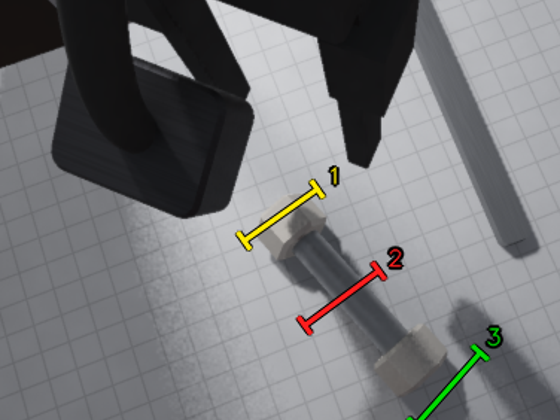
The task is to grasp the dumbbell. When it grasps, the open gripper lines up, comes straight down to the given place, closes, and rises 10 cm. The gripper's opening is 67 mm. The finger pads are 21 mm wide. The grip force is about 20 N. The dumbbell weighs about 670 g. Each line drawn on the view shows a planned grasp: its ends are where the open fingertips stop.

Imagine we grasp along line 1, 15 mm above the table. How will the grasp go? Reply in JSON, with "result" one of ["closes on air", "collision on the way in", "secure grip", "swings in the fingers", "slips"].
{"result": "swings in the fingers"}
